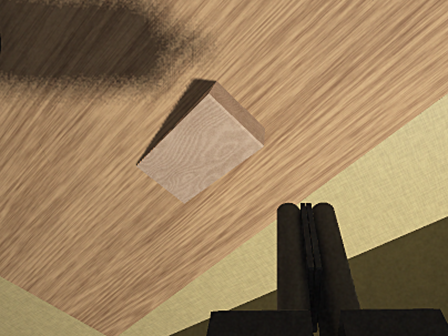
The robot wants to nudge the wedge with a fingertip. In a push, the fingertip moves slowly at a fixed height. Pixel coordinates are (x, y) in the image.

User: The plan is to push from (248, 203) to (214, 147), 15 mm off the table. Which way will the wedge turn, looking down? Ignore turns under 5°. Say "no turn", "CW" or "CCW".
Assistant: no turn
